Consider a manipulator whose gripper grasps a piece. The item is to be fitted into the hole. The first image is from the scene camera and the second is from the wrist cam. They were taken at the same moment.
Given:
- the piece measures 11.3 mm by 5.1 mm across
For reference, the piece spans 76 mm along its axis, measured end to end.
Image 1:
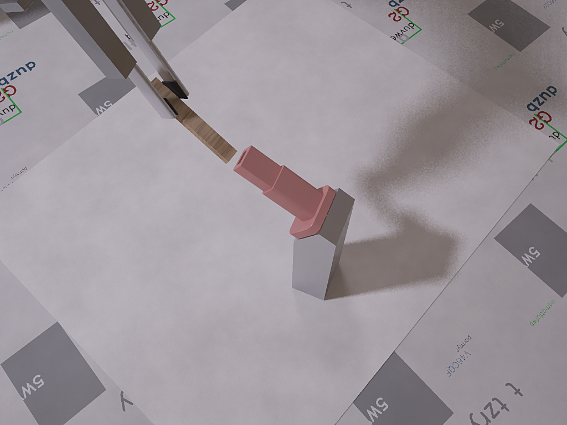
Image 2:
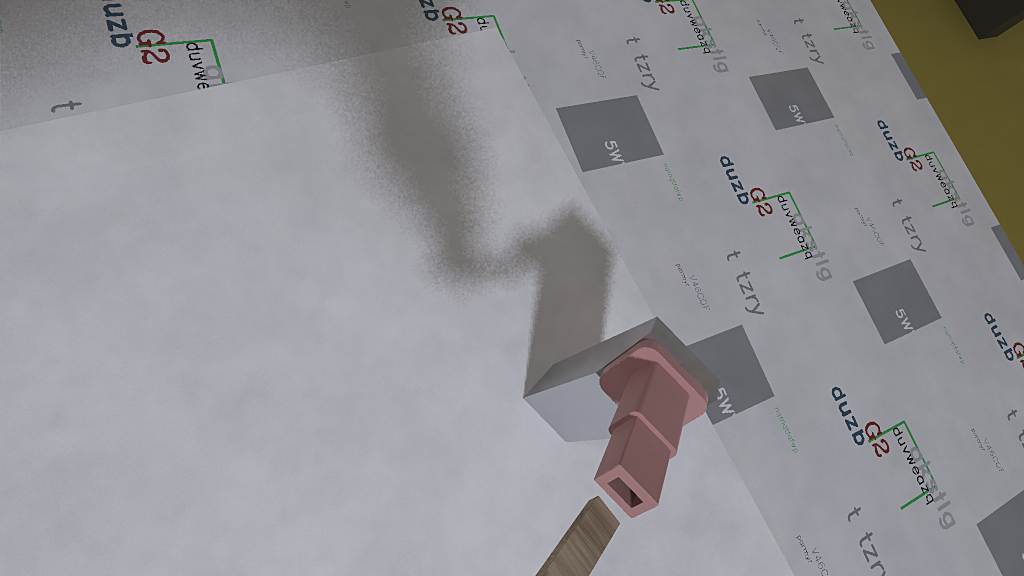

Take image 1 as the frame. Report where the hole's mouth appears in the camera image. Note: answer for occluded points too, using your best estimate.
(241, 157)
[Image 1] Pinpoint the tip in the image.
(231, 157)
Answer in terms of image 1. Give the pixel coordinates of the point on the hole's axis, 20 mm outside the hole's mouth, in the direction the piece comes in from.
(219, 141)
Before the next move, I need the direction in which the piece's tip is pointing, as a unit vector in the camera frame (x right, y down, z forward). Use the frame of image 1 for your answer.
[0.72, 0.65, 0.22]
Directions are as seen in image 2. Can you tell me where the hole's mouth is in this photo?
(625, 492)
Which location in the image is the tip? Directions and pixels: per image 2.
(604, 511)
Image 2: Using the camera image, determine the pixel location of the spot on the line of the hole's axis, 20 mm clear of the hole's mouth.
(610, 538)
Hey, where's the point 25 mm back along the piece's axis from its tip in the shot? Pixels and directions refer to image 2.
(571, 562)
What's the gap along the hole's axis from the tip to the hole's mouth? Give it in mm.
4.5 mm
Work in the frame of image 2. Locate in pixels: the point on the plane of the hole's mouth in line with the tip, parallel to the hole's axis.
(607, 502)
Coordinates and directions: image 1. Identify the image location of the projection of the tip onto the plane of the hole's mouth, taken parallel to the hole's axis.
(236, 161)
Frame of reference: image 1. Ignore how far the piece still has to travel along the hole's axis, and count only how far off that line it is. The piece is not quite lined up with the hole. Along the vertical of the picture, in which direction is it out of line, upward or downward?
Downward
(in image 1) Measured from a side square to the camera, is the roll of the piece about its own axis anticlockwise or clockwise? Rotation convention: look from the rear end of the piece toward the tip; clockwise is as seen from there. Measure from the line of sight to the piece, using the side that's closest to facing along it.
anticlockwise
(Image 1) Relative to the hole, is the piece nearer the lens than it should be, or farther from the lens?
Farther
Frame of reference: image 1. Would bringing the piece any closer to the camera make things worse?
No
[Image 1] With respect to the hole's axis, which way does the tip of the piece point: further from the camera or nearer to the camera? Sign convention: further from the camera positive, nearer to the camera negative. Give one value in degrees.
-7
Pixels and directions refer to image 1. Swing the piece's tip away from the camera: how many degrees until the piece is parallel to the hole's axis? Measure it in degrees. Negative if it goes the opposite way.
7
